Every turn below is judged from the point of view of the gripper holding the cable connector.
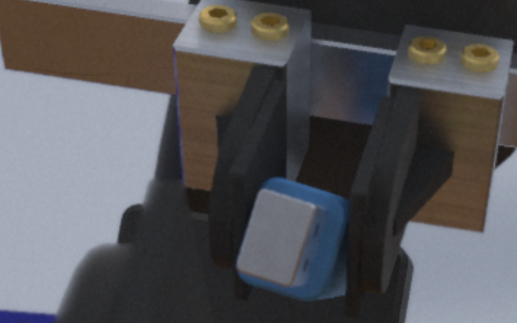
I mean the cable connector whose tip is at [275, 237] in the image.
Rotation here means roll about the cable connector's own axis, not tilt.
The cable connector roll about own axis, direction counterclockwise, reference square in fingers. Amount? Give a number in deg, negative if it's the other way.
8.4
